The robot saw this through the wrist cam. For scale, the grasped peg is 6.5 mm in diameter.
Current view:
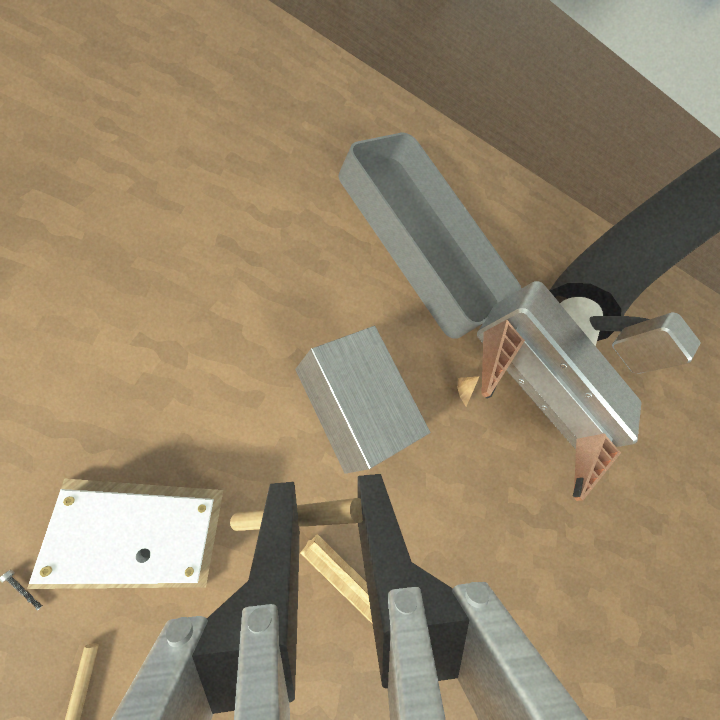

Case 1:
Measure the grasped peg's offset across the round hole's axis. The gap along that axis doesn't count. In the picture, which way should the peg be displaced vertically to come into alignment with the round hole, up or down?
Down

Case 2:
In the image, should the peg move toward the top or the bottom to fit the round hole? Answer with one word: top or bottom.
bottom

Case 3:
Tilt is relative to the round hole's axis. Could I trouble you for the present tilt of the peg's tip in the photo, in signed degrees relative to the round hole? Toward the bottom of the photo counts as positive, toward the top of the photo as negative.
+4°

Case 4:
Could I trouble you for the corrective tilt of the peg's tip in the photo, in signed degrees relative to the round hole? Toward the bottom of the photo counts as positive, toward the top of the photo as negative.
-4°

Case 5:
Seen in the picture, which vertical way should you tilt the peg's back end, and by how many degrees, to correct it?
Down, 4°

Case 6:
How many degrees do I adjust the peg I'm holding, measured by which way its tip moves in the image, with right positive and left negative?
24°

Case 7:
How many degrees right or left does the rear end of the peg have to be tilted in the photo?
24° left.

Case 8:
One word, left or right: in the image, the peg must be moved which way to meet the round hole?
left

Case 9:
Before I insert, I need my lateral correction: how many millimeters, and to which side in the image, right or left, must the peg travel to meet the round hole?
37.8 mm, left

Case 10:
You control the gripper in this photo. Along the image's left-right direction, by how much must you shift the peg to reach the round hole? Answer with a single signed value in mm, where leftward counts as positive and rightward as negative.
+37.8 mm
